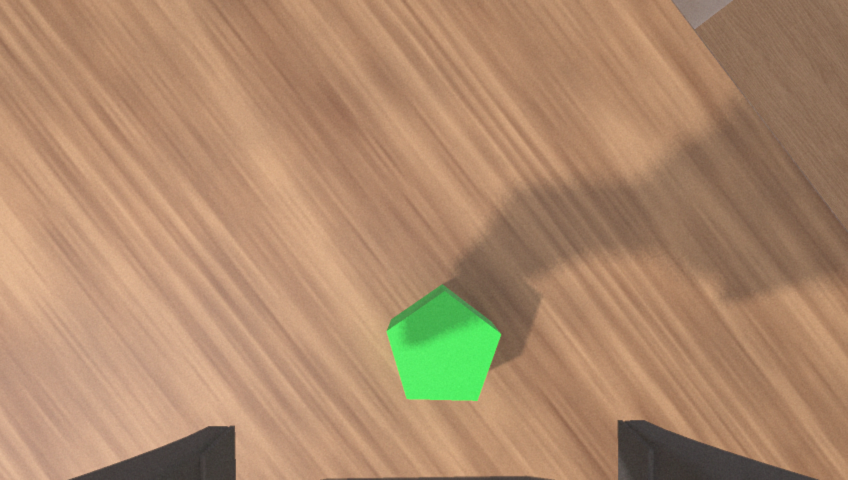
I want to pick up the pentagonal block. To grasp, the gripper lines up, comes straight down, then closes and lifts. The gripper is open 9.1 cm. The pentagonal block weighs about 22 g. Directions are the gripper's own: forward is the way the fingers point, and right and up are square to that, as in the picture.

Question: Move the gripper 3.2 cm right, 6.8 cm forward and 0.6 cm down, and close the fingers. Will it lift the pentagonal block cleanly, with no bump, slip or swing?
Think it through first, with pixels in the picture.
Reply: Open fingertips: (391, 387) and (627, 384)
Their height above the table: 0.6 cm
Way in: clear.
The fingers overlap it by 1.7 cm from their tips.
They meet a corner or a slope.
That's too steep for friction to hold.
Answer: No

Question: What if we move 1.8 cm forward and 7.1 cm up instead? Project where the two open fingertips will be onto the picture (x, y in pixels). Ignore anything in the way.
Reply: (257, 172) and (588, 167)

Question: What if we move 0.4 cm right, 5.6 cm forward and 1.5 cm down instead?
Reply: (311, 424) and (564, 420)

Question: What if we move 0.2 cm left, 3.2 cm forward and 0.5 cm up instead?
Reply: (272, 392) and (567, 388)

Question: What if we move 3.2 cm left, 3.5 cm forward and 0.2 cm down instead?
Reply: (181, 413) and (470, 409)

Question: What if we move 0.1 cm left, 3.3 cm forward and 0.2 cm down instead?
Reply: (275, 413) and (569, 408)

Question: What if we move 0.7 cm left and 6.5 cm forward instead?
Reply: (286, 376) and (526, 373)

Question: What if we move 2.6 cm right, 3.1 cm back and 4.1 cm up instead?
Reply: (312, 306) and (842, 299)
